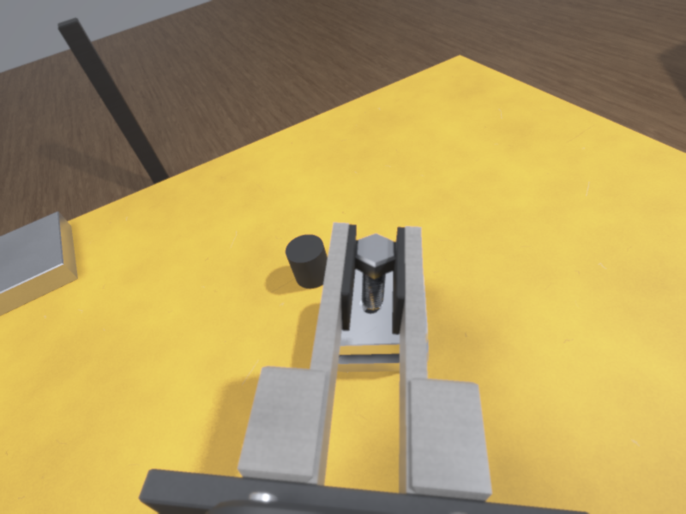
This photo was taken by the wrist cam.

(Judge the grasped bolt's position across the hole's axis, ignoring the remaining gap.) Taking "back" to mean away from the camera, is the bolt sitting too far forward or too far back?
too far forward
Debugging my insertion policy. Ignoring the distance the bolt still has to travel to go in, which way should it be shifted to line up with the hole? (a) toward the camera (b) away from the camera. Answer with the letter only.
b
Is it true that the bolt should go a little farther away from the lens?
Yes
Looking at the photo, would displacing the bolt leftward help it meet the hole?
Yes
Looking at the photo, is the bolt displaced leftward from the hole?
No
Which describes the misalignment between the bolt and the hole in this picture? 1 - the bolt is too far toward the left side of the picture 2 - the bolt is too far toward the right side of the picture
2
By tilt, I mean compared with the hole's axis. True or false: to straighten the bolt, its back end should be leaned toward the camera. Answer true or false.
false
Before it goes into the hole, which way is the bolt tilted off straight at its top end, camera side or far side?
Camera side
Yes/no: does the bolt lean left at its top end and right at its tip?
no
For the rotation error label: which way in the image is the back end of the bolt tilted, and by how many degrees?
Right, 9°
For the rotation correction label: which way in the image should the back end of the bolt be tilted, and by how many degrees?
Left, 9°
